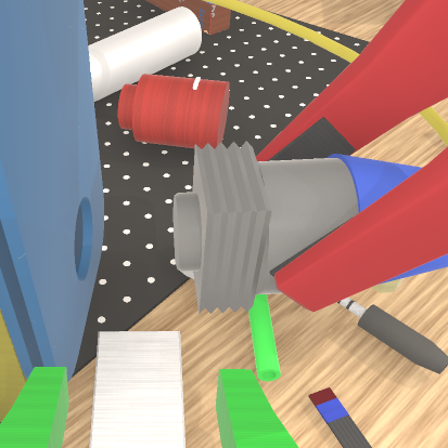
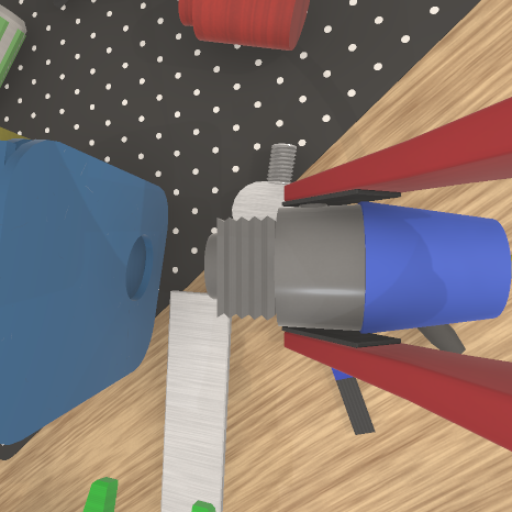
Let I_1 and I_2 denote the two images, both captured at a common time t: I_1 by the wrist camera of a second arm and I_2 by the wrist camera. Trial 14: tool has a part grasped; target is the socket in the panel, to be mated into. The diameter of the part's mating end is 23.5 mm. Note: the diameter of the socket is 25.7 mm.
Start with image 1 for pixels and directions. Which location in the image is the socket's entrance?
(84, 239)
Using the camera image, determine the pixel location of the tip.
(176, 232)
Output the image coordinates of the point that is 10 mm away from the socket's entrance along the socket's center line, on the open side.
(117, 241)
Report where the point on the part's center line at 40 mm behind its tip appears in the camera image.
(310, 226)
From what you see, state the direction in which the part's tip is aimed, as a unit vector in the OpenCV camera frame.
[-1.00, 0.05, 0.02]
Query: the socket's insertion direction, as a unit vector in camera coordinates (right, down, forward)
[-0.99, -0.06, 0.12]
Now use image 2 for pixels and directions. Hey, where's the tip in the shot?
(211, 266)
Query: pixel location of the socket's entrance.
(140, 268)
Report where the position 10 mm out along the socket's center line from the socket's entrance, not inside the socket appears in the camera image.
(164, 272)
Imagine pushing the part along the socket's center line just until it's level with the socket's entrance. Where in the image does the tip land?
(142, 255)
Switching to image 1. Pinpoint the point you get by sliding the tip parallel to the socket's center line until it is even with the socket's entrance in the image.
(87, 228)
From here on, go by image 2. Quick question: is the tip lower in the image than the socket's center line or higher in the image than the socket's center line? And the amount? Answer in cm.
Higher, 0.5 cm
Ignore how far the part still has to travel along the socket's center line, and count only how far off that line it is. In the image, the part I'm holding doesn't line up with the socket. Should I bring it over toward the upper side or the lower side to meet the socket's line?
lower
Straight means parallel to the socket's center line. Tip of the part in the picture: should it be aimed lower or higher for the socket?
higher
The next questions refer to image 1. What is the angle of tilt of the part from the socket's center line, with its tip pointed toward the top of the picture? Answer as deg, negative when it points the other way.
-6
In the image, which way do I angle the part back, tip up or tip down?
Tip up
